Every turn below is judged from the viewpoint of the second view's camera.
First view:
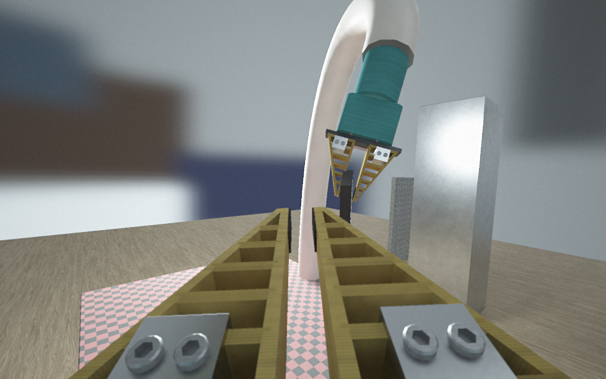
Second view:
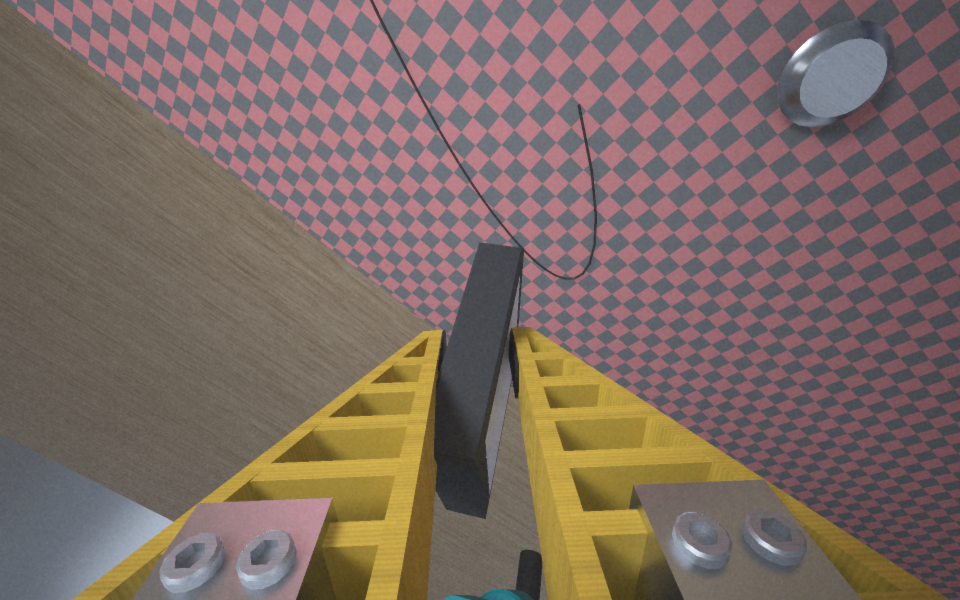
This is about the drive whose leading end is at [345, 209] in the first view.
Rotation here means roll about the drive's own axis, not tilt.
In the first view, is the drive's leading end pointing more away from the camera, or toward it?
Toward
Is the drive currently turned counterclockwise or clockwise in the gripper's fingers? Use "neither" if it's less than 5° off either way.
Clockwise
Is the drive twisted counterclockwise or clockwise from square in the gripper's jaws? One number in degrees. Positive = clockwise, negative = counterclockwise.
14.4
